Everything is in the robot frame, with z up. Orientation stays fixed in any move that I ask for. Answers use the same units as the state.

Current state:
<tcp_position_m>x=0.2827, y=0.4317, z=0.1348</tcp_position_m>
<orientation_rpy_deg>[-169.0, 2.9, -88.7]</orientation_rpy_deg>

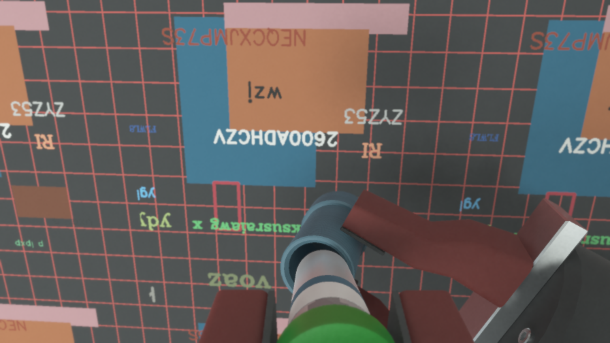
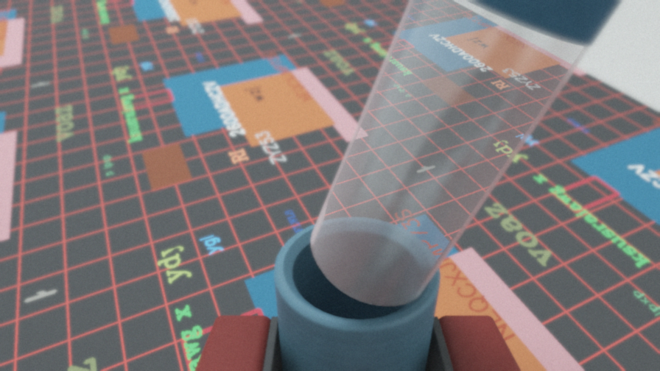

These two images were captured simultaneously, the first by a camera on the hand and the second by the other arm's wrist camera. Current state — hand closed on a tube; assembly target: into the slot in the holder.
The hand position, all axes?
x=0.2827, y=0.4317, z=0.1348
